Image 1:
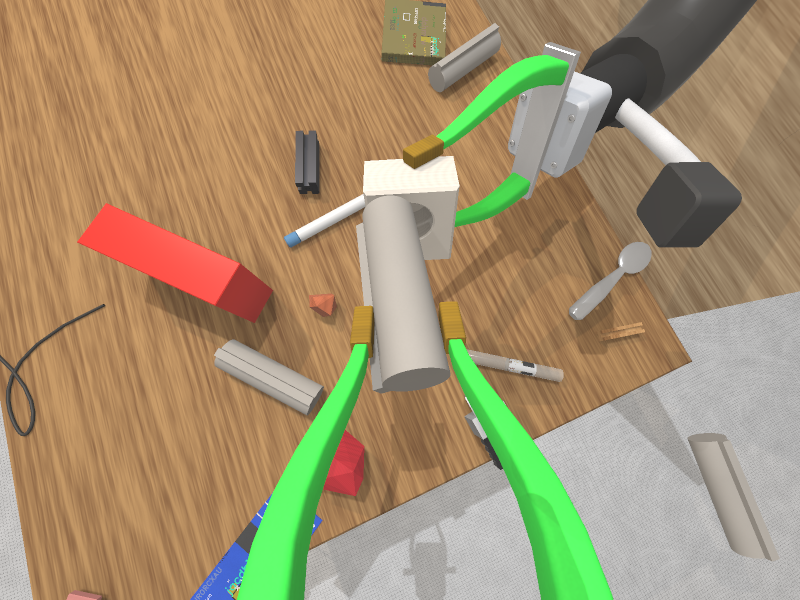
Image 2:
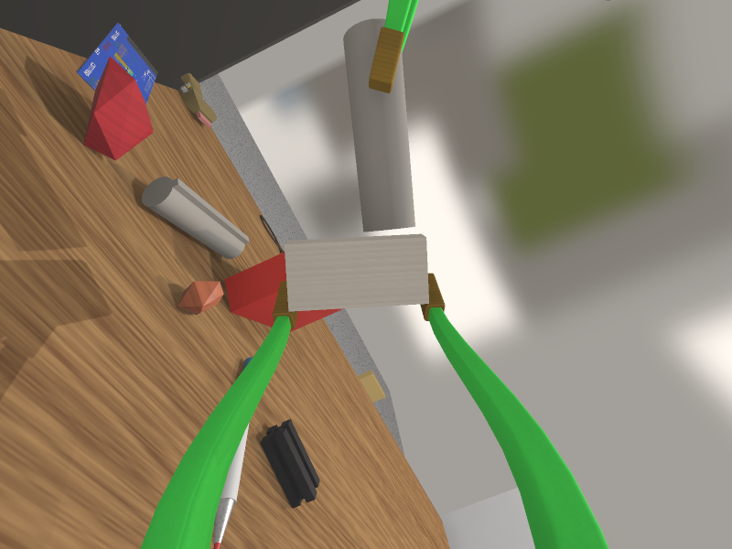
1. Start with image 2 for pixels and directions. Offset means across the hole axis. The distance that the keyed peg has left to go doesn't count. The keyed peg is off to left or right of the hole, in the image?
Right
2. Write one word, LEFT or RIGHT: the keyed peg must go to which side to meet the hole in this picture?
LEFT
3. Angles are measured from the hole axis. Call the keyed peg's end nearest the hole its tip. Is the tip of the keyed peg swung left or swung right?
It's swung right.
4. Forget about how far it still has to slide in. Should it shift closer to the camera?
Yes
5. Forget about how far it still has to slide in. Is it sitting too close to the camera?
No
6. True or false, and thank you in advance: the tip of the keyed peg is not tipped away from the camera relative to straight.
False
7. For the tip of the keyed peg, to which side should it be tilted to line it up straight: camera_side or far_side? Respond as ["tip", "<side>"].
["tip", "camera_side"]
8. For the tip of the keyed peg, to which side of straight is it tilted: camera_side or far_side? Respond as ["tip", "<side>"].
["tip", "far_side"]
